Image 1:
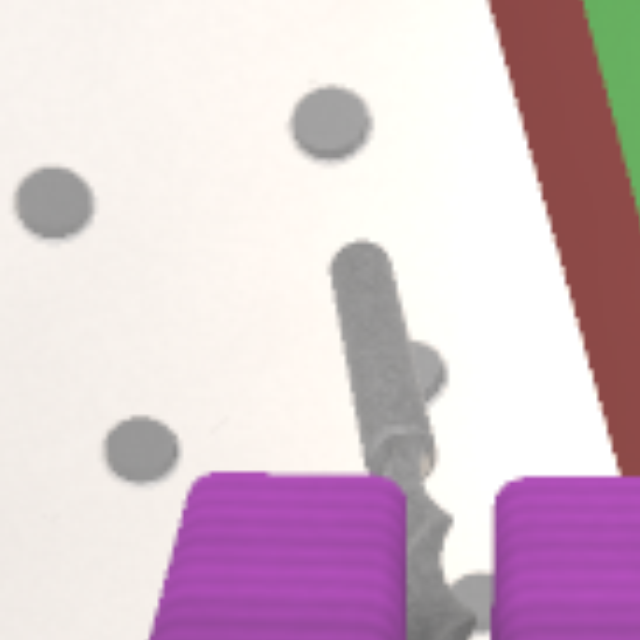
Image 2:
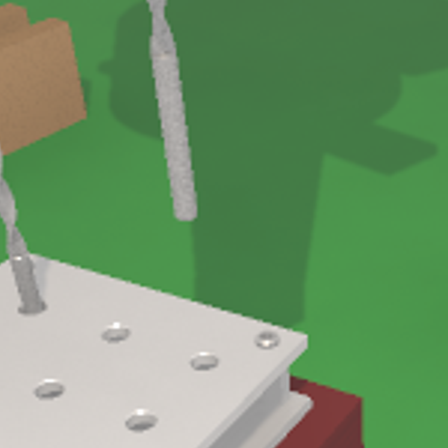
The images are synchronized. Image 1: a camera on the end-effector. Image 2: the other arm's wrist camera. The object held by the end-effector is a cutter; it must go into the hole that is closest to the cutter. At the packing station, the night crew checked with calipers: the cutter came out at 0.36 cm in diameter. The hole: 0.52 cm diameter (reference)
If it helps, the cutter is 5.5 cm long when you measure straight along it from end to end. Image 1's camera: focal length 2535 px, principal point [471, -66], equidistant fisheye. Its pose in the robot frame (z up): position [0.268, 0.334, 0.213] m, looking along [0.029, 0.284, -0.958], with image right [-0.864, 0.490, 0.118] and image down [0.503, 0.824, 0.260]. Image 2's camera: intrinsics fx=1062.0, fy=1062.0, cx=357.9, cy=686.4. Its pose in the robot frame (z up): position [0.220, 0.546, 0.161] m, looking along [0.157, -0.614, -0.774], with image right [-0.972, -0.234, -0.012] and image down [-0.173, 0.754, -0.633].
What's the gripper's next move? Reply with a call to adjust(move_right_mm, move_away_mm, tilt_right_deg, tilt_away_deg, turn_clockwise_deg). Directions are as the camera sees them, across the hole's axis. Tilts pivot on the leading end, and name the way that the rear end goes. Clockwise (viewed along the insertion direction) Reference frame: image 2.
adjust(-0.5, -0.4, 0, 0, 0)
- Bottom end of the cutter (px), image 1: [360, 267]
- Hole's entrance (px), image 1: [330, 125]
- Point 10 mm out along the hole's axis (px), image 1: [340, 176]
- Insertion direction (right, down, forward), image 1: [-0.12, -0.26, 0.96]
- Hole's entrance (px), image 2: [204, 361]
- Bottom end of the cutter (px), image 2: [186, 216]
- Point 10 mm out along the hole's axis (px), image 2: [197, 311]
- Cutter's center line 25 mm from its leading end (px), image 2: [162, 49]
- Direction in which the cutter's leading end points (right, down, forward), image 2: [0.01, 0.63, 0.78]
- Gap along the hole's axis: 27 mm
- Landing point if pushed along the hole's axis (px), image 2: [206, 359]
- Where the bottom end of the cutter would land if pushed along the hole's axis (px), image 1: [330, 117]
